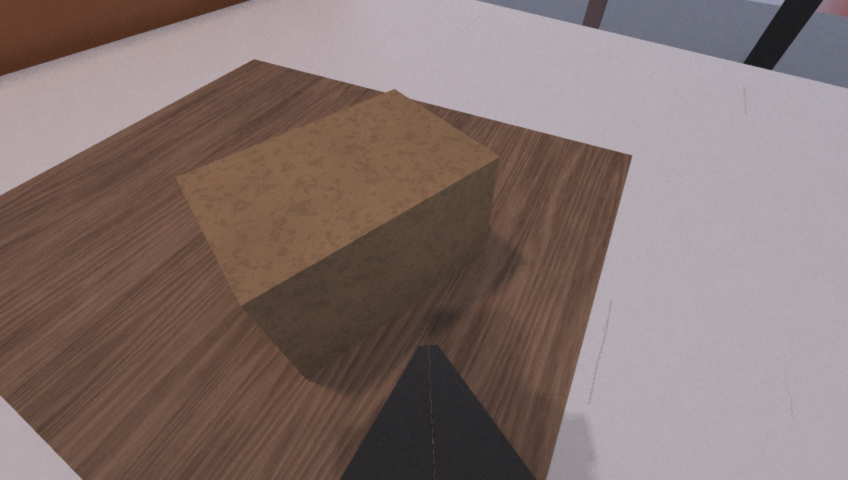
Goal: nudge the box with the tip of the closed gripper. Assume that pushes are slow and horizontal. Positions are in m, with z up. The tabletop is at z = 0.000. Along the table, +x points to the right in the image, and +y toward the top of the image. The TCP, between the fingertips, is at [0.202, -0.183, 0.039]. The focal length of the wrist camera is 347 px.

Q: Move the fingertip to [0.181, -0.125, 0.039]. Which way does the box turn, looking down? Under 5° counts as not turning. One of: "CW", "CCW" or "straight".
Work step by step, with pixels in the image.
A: The push goes from [428, 355] to [382, 232].
In the image, it goes mostly up.
The center of mass is at [354, 221]. Projected to the push's height, it's at [352, 215].
The push's line passes right of the center of mass.
Pushing up, right of the center of mass, turns it counterclockwise.
Answer: CCW
